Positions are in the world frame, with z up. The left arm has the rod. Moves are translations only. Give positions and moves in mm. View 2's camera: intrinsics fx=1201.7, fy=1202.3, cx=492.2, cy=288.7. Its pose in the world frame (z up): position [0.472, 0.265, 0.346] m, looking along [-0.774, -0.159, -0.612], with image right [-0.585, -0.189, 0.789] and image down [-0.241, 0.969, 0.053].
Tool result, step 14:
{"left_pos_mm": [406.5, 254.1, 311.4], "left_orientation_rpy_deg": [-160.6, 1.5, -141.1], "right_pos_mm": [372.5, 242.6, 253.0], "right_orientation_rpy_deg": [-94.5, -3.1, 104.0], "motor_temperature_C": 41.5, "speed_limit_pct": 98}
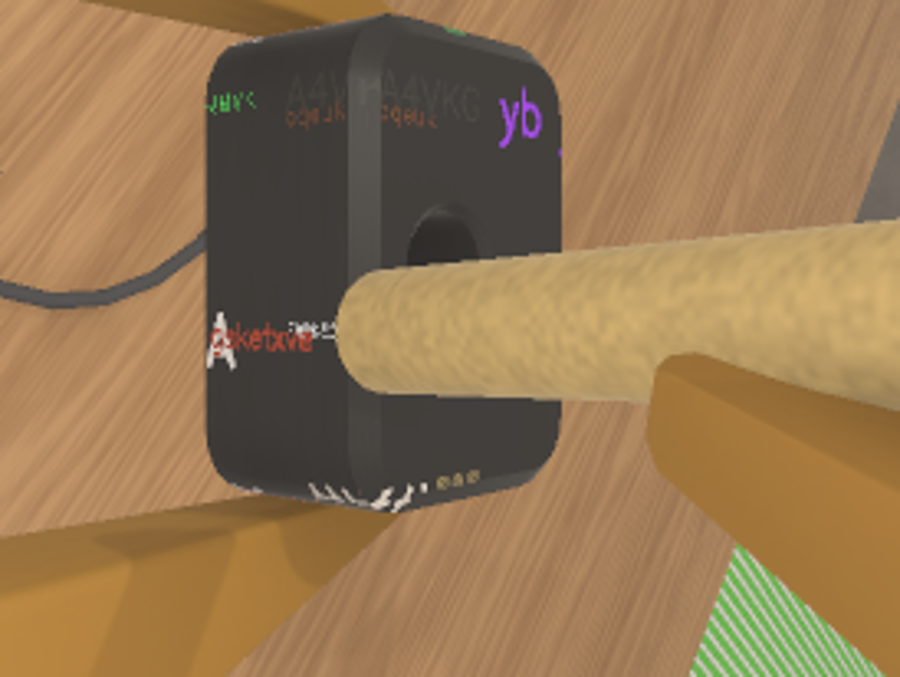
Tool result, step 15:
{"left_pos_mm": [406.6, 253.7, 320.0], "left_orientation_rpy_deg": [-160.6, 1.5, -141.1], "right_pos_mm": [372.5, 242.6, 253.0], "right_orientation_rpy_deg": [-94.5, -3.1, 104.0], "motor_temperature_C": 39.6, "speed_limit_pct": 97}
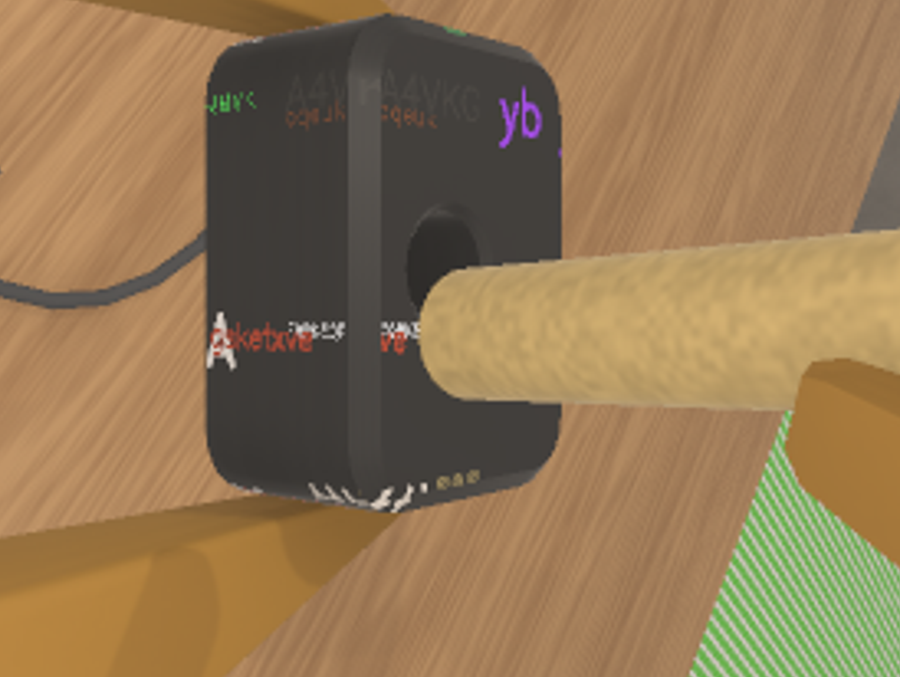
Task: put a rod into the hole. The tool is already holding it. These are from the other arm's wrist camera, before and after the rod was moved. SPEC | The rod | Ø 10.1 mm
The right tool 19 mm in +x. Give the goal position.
[391.5, 242.6, 253.0]
